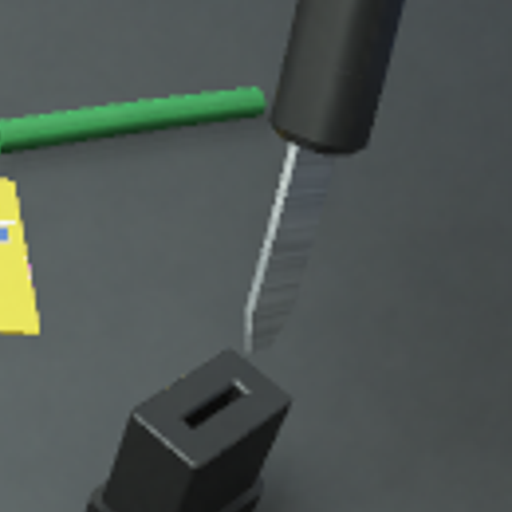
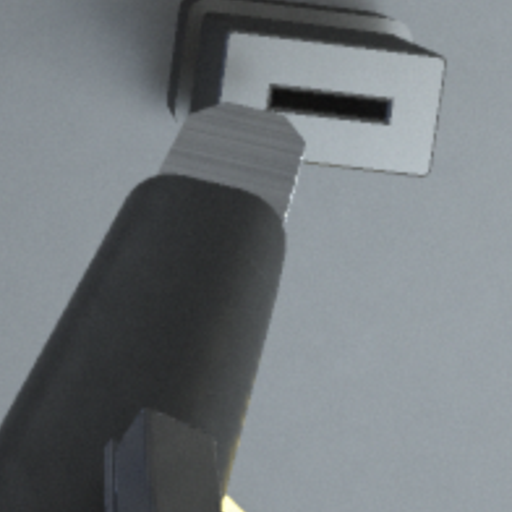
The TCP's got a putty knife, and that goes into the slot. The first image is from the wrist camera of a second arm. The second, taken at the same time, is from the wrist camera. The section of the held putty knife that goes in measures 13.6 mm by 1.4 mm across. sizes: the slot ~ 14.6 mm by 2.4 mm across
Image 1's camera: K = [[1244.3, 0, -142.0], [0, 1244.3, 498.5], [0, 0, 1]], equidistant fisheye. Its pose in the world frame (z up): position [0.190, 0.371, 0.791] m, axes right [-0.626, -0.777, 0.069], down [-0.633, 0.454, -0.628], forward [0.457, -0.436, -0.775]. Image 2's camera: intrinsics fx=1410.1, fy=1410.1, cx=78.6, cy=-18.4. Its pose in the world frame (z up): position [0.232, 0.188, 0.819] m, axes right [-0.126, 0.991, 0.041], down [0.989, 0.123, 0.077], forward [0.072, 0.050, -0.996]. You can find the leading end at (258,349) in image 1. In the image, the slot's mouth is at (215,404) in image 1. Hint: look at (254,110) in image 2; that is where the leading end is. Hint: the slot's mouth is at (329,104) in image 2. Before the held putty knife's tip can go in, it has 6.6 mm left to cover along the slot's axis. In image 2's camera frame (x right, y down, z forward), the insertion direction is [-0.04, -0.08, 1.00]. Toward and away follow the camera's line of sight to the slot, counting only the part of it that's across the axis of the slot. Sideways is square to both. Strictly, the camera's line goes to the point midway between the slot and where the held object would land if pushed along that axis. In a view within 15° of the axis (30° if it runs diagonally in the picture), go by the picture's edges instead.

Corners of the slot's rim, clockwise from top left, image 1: (182,417), (235,382), (246,390), (193,426)
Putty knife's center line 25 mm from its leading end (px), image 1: (297,211)
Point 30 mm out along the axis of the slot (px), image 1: (267,269)
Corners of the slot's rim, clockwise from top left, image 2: (272,87), (389,101), (386,121), (270,107)
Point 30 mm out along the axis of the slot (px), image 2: (394,152)
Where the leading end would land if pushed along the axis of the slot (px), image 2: (245,101)
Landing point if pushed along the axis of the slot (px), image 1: (247,376)

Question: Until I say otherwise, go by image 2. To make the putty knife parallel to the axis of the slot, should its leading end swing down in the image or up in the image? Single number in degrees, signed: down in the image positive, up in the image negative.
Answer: 10

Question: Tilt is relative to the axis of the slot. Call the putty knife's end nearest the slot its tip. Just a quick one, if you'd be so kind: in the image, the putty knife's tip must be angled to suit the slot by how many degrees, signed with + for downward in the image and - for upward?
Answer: +10°

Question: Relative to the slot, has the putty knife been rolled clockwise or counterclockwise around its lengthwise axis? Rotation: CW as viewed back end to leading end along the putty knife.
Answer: Clockwise

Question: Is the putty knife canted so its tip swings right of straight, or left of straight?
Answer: Right

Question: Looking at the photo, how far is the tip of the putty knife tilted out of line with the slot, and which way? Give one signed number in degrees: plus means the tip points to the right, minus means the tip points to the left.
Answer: 17°

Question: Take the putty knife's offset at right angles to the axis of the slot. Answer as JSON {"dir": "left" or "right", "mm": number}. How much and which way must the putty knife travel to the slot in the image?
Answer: {"dir": "right", "mm": 10}

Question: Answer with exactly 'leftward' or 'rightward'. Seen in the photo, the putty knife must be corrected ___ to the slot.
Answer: rightward
